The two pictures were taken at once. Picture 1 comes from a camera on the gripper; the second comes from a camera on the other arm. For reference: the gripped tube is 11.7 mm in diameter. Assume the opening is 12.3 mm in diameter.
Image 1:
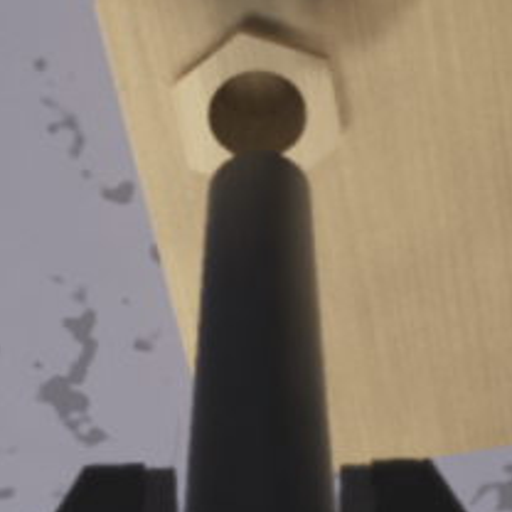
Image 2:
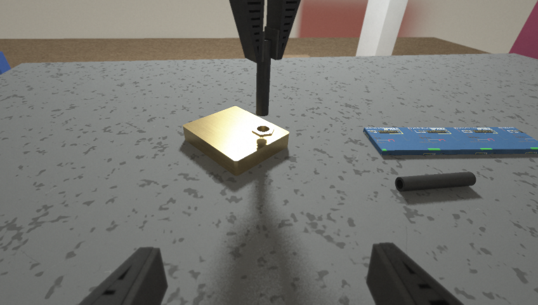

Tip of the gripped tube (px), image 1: [259, 195]
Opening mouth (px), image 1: [257, 115]
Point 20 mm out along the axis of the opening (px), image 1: [259, 200]
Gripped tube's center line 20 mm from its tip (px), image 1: [259, 306]
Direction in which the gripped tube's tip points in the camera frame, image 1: [0.00, -0.42, 0.91]
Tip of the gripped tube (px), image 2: [262, 113]
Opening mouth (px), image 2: [263, 128]
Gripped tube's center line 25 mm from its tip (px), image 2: [262, 87]
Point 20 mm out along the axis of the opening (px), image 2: [263, 109]
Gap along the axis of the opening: 15 mm
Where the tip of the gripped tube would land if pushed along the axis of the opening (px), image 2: [261, 127]
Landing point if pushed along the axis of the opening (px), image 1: [257, 134]

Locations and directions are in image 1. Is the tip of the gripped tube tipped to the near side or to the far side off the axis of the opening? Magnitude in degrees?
1° to the near side

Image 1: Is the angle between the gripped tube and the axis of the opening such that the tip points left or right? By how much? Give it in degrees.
1° right

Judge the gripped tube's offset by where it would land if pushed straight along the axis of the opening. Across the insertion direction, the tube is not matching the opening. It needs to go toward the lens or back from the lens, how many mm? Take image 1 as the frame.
Toward the lens, 3 mm.
